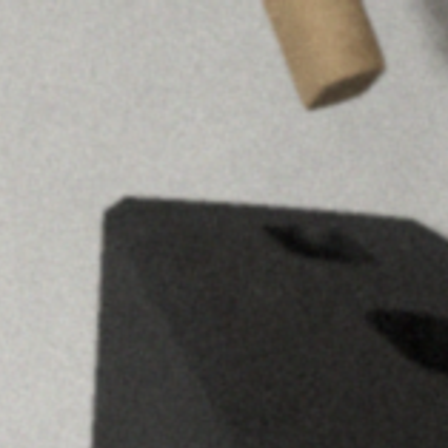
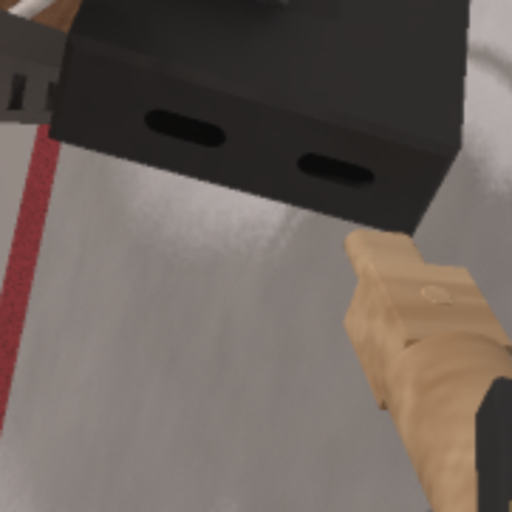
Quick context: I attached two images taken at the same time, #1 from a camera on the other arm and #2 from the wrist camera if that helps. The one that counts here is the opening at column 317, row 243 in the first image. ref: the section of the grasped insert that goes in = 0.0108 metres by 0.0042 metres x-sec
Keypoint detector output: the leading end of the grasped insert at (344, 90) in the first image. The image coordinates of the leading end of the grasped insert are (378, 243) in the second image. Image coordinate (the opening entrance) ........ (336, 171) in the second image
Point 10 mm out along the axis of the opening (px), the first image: (331, 66)
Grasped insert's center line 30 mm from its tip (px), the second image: (450, 383)
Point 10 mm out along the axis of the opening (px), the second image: (327, 224)
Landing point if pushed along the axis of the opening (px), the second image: (383, 199)
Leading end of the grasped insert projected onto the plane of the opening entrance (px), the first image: (333, 223)

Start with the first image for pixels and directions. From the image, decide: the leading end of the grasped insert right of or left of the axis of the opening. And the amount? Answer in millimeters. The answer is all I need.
Right, 0.8 mm

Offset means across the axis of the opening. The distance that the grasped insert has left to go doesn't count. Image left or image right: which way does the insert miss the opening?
Image right

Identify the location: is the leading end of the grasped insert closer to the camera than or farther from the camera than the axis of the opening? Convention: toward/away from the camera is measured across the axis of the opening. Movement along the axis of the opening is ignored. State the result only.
Farther

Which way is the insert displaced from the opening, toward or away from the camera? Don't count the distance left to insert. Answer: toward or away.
away

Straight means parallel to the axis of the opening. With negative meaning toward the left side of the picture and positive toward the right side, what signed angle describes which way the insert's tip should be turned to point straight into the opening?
-24°

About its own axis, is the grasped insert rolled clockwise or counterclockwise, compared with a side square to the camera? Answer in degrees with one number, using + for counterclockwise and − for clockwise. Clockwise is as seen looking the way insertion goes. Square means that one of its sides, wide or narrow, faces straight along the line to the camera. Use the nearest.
14

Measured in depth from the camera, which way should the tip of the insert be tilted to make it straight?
Away from the camera

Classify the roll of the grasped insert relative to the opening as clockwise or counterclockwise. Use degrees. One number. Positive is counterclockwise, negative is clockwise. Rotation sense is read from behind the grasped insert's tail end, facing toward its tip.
-3

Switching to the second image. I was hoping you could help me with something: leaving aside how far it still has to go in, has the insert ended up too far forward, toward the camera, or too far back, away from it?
back
